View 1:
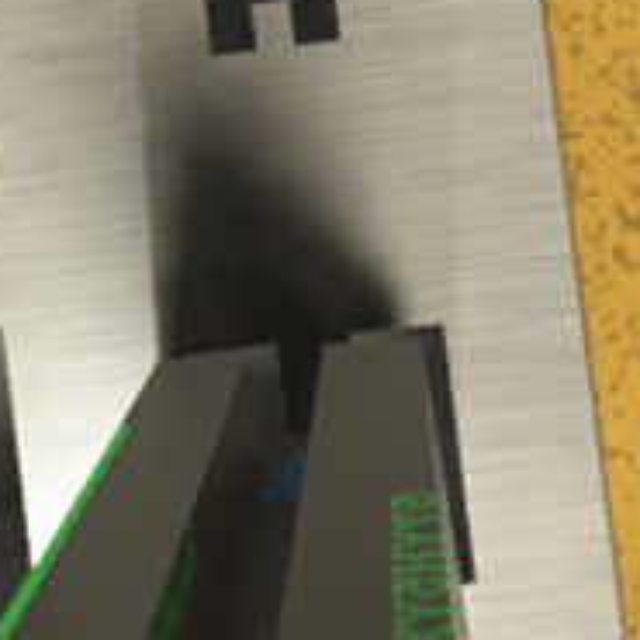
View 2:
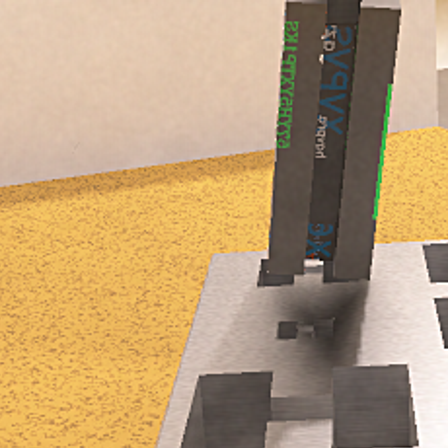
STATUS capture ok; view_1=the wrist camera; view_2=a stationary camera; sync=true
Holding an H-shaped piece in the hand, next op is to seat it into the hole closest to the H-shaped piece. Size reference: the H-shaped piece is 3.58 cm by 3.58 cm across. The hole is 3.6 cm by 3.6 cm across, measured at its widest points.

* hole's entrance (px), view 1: (330, 469)
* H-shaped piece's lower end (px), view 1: (307, 493)
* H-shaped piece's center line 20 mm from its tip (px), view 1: (295, 572)
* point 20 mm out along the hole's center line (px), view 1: (350, 571)
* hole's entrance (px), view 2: (308, 269)
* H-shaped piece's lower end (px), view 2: (317, 253)
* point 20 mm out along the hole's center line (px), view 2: (305, 215)
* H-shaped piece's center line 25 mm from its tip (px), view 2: (323, 189)
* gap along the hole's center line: 0.59 cm
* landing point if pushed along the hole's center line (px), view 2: (318, 270)
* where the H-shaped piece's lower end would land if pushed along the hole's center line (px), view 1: (302, 466)

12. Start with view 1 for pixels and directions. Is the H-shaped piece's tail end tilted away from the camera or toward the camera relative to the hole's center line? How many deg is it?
toward, 11 degrees

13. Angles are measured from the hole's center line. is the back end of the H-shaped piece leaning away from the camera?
no

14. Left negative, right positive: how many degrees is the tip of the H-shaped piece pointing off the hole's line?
8°

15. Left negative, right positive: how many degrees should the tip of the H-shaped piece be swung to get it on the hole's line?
-8°

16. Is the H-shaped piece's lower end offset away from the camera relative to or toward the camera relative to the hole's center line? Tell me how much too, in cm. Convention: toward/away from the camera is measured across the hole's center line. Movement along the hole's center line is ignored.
toward, 0.11 cm

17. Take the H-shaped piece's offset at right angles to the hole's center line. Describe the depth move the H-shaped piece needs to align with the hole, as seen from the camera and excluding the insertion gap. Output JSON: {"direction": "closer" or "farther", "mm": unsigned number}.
{"direction": "farther", "mm": 1.1}

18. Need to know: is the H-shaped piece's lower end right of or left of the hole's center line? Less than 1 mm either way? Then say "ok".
left

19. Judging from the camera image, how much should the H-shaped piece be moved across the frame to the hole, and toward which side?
3.6 mm toward the right
